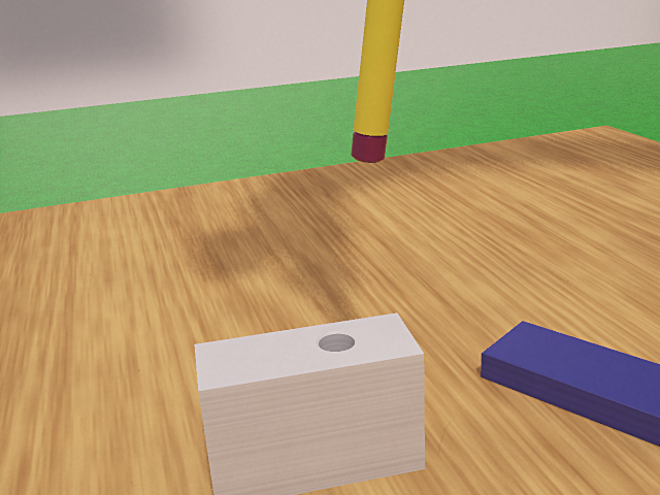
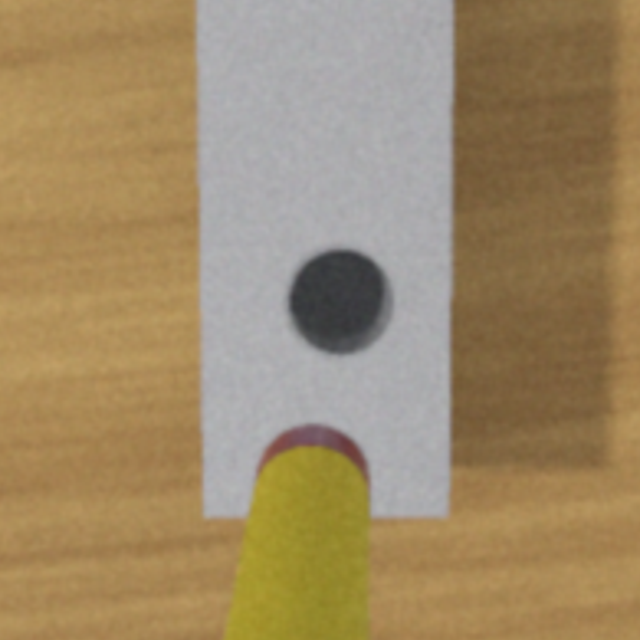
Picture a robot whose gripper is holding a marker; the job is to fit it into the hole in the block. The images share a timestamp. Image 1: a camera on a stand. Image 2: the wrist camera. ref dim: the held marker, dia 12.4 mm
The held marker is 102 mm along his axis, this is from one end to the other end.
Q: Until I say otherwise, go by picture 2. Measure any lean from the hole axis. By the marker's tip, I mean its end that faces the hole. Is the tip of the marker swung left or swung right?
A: It's swung right.

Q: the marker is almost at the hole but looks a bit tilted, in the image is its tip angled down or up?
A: its tip is angled up.

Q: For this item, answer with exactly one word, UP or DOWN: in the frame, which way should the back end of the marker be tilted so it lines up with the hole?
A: UP

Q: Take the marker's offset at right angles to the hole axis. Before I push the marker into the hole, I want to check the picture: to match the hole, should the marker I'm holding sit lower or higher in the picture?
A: higher

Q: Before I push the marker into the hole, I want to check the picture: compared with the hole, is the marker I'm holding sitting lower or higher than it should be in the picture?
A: lower

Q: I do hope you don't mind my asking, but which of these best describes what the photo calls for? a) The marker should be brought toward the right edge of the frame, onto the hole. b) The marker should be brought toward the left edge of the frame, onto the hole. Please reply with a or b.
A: a

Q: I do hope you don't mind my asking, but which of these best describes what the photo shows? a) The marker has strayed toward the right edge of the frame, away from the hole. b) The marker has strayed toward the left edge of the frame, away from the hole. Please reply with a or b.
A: b
